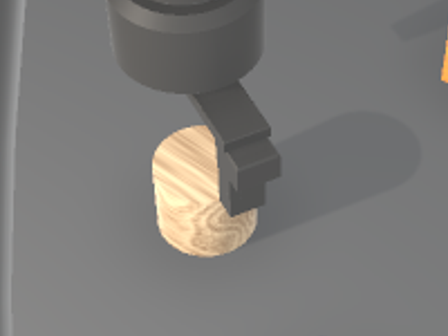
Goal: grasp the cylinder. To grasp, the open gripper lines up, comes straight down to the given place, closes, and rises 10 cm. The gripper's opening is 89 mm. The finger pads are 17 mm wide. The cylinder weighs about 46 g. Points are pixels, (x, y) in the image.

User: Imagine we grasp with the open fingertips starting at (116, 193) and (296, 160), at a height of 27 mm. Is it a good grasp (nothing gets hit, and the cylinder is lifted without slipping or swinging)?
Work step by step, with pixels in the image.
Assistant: Way in: clear.
The fingers overlap it by 13 mm from their tips.
Width at the pads: 48 mm
Once gripped, the pads press on it head-on.
Weight: about 46 g
Center of mass: (205, 190), 3 mm horizontally from the middle of where it's gripped
The pads can hold that.
Answer: Yes
